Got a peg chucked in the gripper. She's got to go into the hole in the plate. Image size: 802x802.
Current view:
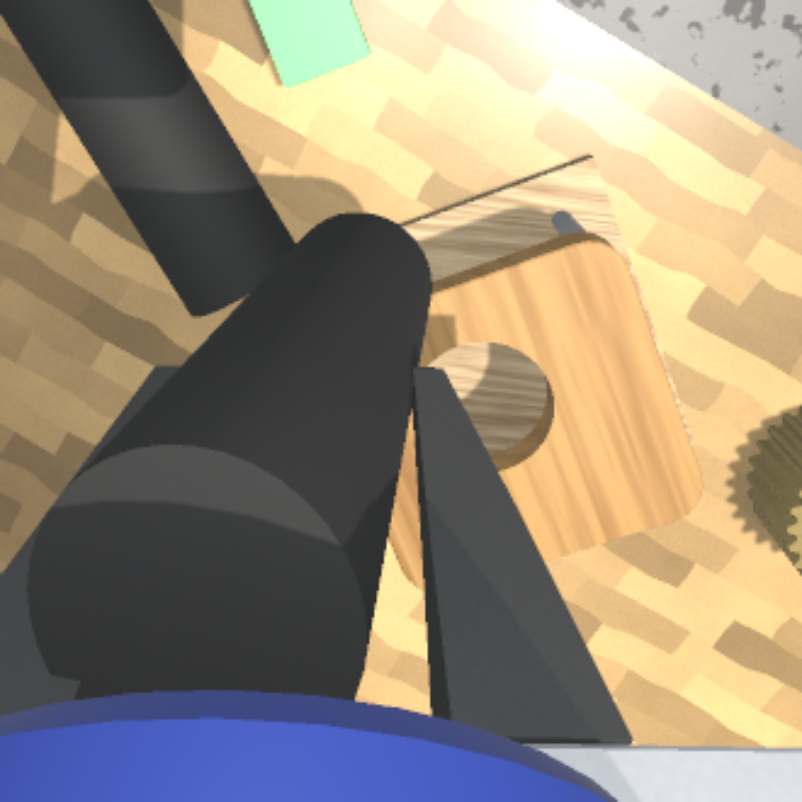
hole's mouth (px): (482, 408)
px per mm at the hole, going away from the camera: 4.4
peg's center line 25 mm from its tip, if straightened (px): (356, 336)
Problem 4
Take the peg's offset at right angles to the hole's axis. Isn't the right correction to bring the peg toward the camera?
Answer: No
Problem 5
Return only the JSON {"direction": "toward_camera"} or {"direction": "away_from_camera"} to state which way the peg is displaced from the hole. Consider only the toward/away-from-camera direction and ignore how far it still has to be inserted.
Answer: {"direction": "toward_camera"}
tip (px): (359, 283)
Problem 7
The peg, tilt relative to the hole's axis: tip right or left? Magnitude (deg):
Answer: right, 7 degrees
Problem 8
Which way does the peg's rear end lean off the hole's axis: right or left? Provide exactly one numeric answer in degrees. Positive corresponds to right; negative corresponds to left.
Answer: -7
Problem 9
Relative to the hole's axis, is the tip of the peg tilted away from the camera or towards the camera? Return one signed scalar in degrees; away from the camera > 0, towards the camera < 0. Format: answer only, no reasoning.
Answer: +5
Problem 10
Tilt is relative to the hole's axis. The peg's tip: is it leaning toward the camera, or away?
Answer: away
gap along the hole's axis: 3.8 mm
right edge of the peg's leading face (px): (431, 277)
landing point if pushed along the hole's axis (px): (359, 276)
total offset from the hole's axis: 39.0 mm
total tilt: 8 degrees
